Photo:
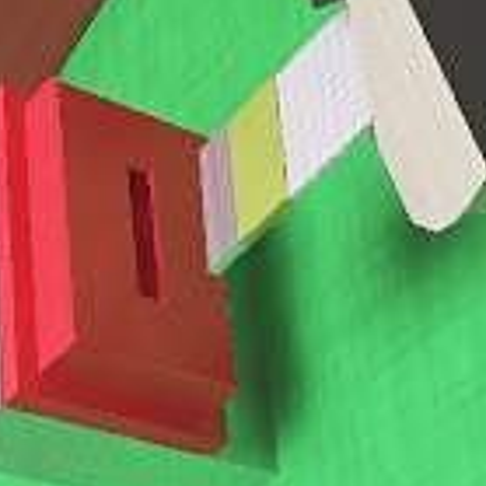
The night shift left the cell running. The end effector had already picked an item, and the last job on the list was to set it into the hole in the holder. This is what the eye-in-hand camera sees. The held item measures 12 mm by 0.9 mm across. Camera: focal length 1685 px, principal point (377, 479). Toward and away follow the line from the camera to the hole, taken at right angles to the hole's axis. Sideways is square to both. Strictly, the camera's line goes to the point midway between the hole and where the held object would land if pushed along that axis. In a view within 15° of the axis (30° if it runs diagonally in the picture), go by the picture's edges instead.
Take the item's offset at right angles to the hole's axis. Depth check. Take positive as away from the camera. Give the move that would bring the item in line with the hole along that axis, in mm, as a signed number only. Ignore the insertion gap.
+6.3

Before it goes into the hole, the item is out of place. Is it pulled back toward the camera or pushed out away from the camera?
Pulled back

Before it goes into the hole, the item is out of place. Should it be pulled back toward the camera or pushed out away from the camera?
Pushed out

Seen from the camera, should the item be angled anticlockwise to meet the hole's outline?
Yes

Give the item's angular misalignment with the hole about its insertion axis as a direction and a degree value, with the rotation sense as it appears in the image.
clockwise 3 deg

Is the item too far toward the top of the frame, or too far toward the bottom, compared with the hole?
Too far toward the bottom

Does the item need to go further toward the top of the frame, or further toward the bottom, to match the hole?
Further toward the top

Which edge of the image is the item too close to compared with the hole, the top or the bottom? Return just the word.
bottom
